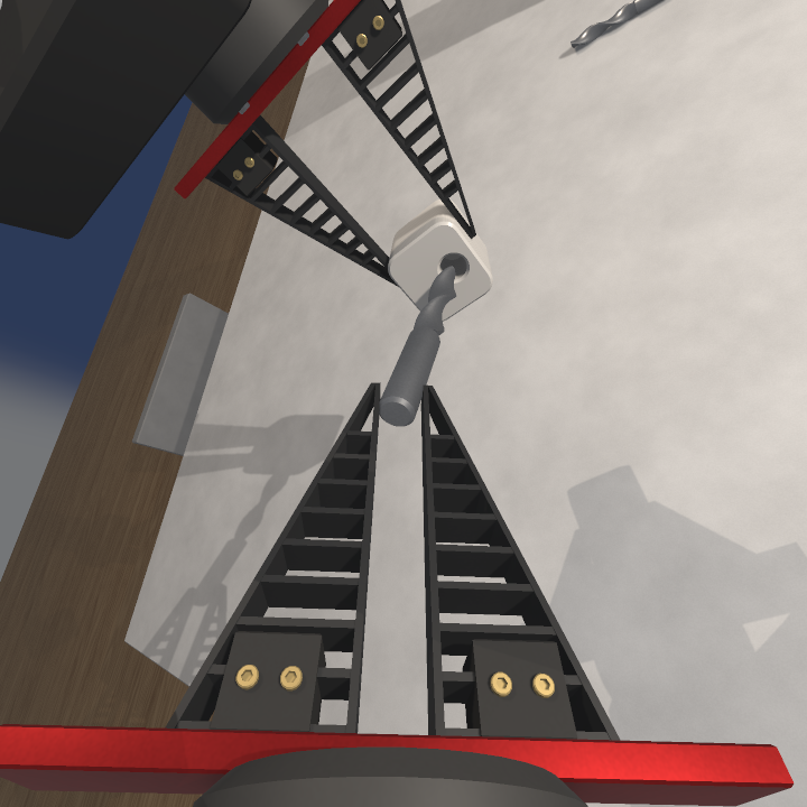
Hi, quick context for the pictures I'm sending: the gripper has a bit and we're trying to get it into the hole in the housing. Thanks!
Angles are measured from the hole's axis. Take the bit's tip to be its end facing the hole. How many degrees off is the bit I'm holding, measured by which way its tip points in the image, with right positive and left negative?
10°
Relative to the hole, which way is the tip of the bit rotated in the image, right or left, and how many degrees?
Right, 10 degrees
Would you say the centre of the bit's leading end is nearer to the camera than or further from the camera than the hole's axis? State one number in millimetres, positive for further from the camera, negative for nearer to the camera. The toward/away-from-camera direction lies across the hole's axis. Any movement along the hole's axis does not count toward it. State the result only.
3
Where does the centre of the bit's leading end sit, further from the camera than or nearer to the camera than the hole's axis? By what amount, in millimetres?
further, 3 mm
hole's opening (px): [453, 268]
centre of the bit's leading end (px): [449, 277]
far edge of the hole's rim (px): [453, 280]
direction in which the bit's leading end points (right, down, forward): [0.24, -0.62, 0.75]
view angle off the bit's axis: 26°
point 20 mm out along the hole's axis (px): [454, 286]
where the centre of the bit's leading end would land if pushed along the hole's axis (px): [448, 274]
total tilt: 10°
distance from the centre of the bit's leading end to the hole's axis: 4 mm
